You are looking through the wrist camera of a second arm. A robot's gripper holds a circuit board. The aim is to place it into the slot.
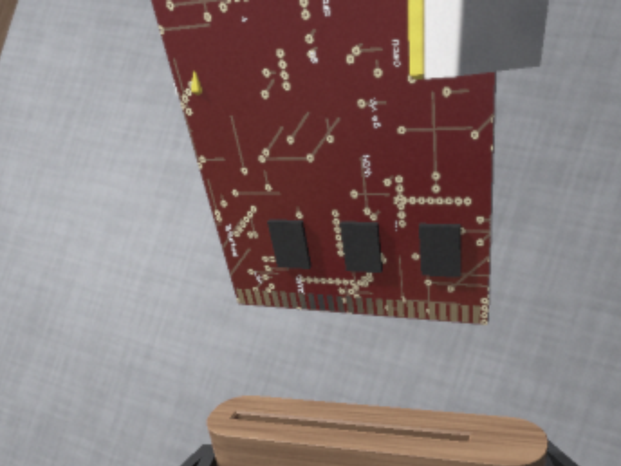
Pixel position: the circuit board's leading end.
[354, 312]
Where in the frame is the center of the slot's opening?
[344, 425]
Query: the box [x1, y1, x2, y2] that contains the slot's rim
[232, 411, 469, 440]
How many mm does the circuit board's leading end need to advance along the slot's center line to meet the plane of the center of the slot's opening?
24.0 mm
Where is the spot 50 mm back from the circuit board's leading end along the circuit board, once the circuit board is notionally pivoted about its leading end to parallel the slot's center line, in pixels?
[326, 2]
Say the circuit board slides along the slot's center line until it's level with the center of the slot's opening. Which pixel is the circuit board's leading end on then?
[363, 413]
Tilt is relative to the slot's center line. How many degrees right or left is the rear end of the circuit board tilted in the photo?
3° left.
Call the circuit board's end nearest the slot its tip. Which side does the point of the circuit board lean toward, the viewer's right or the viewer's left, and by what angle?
The viewer's right, 3°
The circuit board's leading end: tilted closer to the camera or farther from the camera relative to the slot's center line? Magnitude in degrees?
farther, 7°
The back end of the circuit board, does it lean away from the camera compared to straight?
No
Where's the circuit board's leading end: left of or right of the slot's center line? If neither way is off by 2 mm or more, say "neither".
right
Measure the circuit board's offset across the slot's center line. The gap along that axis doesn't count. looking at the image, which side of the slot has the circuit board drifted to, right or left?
right
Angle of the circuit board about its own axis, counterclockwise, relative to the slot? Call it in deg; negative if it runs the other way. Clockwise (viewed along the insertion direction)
-4
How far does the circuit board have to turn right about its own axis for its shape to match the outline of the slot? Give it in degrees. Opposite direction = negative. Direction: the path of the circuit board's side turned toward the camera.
4
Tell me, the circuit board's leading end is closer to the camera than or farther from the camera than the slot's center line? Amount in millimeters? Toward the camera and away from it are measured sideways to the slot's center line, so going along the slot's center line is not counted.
farther, 3.5 mm
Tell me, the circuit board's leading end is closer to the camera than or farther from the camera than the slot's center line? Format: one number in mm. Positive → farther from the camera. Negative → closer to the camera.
3.5
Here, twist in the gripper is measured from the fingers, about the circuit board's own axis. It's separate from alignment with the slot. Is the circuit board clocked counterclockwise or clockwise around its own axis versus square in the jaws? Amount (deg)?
counterclockwise, 21°
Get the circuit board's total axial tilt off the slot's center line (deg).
8°
